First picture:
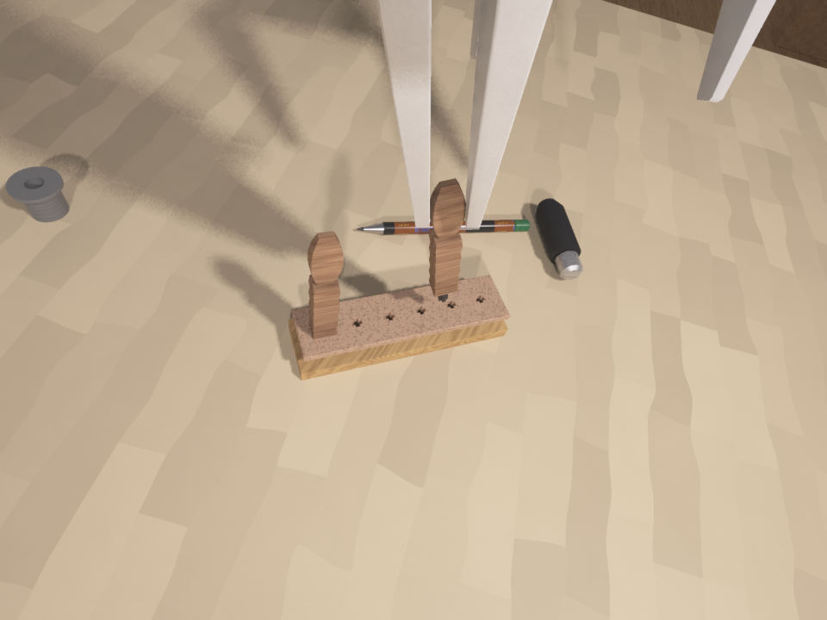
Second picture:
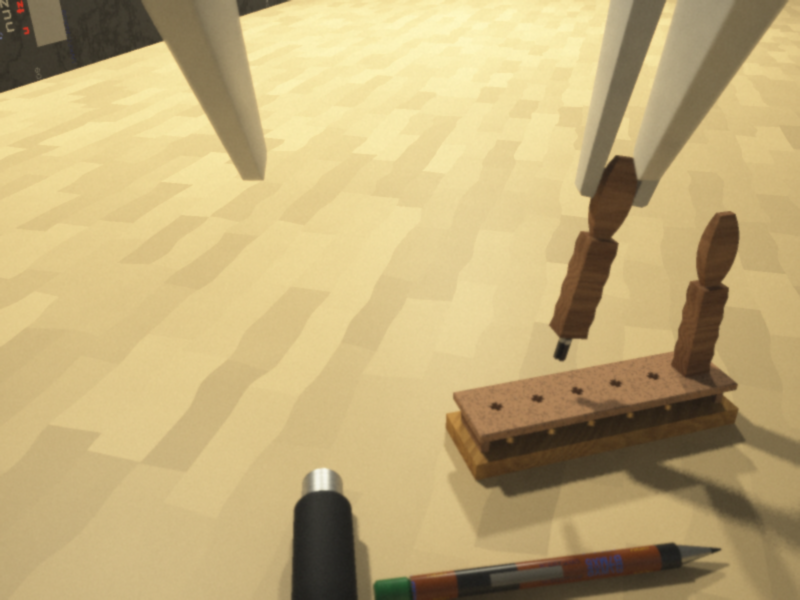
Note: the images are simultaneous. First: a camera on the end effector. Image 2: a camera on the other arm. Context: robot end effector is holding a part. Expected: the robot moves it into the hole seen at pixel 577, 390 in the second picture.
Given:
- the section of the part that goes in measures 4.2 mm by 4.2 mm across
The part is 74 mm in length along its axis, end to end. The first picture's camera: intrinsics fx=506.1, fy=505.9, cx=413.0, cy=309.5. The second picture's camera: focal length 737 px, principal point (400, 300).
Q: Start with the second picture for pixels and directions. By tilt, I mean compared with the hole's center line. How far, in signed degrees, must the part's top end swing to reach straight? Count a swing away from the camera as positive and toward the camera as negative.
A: -6°

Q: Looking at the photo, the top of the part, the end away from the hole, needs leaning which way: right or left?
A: left

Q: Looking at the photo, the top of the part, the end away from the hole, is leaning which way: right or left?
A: right

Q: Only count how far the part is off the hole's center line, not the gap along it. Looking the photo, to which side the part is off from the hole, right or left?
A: Left

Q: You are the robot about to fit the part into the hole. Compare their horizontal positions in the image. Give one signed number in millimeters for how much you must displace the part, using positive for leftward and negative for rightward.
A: -7.8 mm

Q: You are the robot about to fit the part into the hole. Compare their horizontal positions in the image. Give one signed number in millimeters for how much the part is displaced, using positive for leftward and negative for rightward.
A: +7.8 mm
